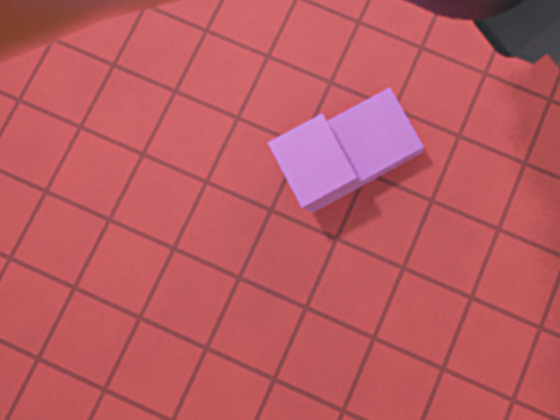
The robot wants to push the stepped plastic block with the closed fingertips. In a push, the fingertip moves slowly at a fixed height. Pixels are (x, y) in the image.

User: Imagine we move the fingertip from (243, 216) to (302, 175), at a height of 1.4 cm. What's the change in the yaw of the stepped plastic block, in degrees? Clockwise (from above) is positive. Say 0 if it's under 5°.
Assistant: 0
